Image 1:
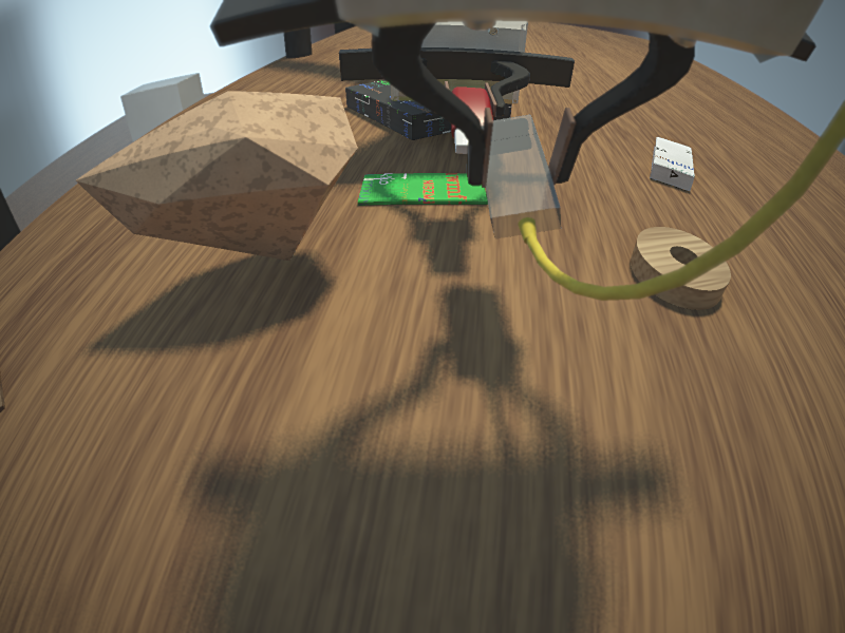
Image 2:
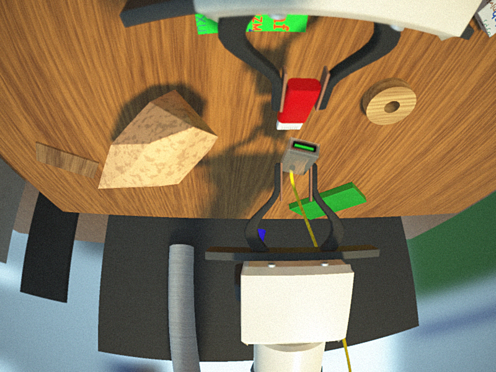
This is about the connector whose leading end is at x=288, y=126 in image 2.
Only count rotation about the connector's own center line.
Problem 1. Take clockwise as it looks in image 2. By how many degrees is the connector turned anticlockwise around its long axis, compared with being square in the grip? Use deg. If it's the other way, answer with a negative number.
0.0
